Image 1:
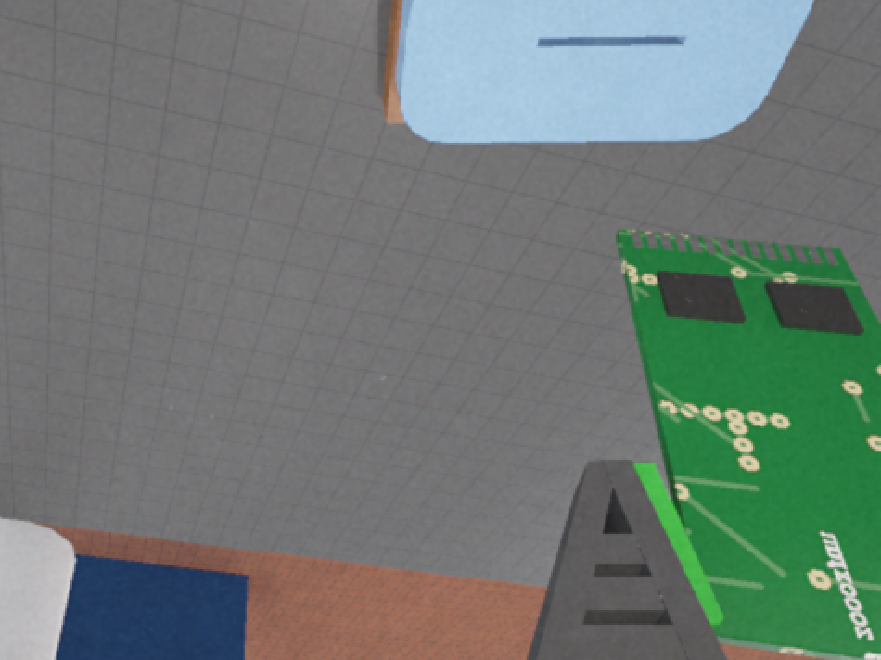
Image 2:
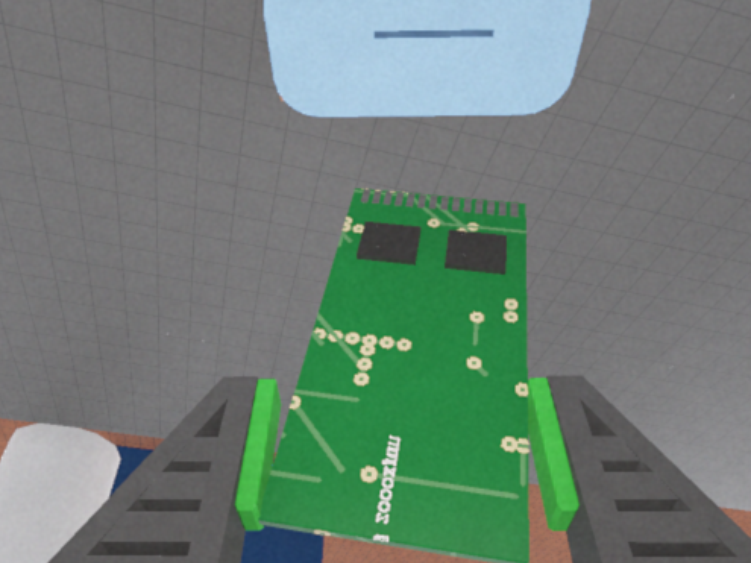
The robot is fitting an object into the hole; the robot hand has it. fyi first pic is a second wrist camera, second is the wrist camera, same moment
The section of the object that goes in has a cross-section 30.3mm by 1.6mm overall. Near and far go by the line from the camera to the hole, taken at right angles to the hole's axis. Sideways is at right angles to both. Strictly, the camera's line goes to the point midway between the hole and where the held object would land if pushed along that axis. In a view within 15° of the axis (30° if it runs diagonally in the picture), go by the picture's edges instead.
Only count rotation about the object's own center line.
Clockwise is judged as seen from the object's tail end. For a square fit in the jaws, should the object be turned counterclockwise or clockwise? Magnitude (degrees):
0°

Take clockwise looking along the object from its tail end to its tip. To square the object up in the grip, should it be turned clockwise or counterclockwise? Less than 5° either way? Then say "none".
none

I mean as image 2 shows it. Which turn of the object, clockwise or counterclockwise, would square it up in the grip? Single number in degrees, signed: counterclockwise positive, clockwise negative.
0
